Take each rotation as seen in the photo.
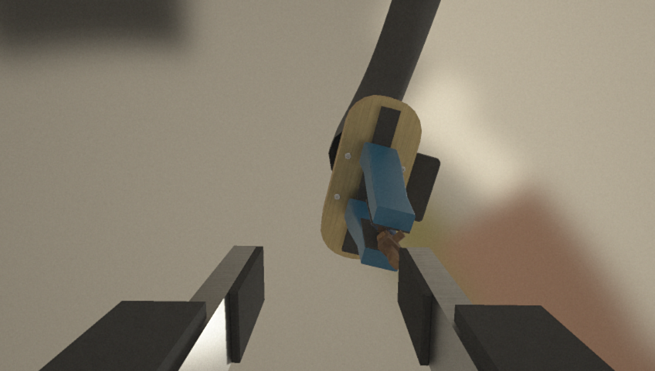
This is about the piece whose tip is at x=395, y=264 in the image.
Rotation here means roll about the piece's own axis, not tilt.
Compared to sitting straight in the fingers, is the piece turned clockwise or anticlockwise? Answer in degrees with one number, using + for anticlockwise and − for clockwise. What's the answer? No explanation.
-32
